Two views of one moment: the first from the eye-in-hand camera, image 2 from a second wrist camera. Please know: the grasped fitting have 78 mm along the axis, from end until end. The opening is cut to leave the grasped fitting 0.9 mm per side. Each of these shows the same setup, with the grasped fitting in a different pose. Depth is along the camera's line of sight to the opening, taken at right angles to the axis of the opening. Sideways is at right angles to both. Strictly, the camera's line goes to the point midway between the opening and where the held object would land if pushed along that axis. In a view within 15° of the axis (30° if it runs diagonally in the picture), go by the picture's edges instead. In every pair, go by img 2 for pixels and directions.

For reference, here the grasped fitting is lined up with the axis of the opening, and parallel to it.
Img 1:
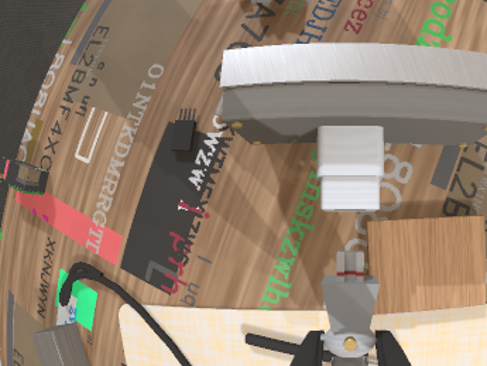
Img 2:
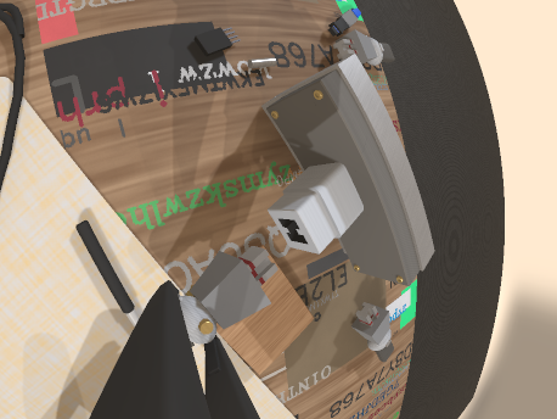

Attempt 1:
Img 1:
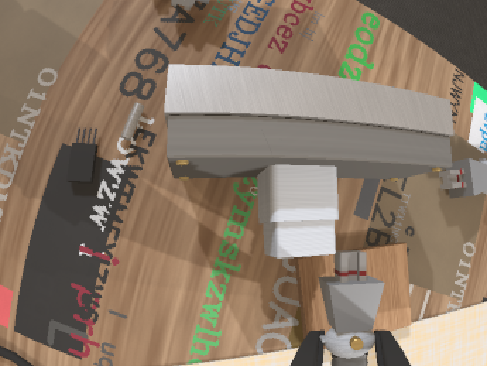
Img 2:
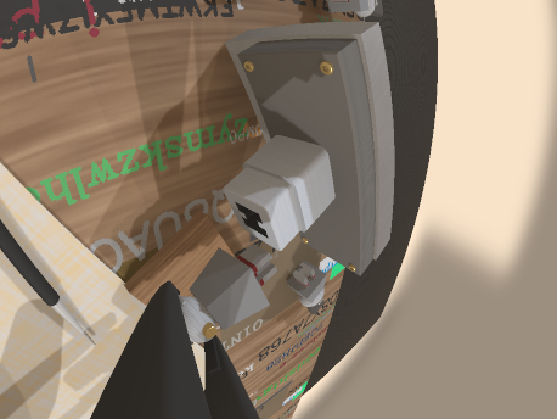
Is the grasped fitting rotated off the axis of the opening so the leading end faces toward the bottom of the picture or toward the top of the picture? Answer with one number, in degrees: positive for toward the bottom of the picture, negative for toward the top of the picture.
2.4
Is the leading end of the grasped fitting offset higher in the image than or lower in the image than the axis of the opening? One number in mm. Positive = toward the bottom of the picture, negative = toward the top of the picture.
16.2
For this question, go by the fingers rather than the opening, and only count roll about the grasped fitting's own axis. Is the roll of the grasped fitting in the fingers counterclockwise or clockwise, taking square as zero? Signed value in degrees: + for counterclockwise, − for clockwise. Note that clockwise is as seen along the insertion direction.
-15.4
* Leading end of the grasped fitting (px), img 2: [265, 256]
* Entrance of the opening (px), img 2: [251, 220]

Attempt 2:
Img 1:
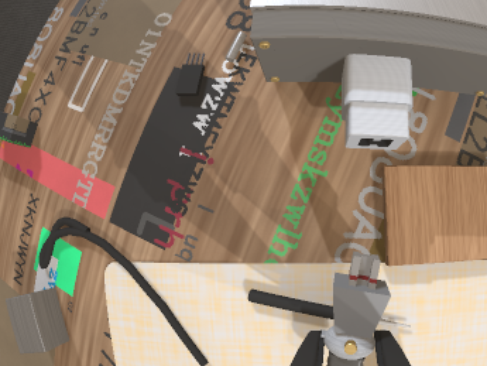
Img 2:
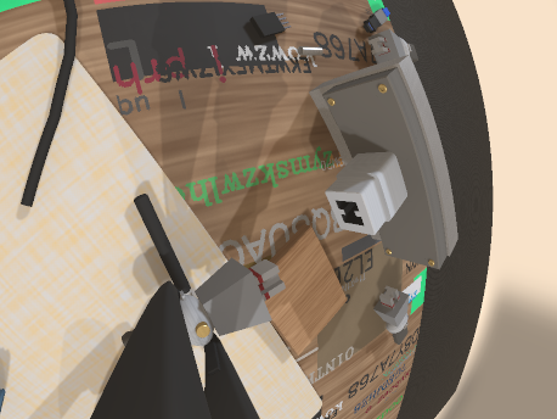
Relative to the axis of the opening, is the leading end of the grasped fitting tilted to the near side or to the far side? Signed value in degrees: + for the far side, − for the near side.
-0.3
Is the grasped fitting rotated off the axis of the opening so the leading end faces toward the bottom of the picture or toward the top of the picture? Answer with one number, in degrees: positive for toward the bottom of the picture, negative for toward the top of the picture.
11.3
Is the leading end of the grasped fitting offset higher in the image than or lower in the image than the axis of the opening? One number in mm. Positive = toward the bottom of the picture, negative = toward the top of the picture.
-5.6
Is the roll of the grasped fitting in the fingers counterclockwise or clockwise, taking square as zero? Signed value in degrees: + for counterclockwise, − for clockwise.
0.6
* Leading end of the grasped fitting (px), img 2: [275, 273]
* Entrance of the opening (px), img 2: [349, 212]

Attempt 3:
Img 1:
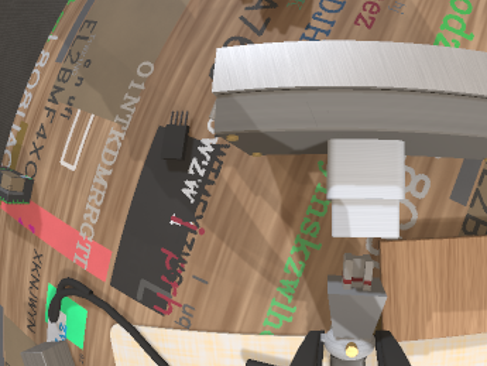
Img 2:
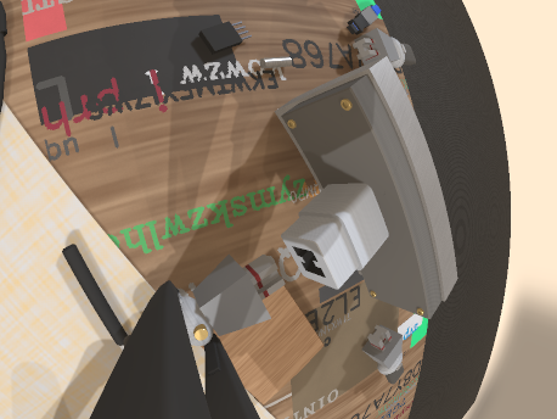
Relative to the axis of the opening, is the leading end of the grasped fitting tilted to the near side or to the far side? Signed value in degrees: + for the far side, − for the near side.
-5.2
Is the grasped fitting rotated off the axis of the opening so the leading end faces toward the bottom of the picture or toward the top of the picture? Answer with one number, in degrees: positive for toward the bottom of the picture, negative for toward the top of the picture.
8.4
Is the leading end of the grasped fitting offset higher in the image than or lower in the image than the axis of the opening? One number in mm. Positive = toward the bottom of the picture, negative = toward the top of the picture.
-8.5
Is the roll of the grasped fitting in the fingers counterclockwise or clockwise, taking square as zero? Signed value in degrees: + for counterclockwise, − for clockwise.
-2.7
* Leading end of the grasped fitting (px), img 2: [274, 268]
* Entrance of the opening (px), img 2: [308, 261]
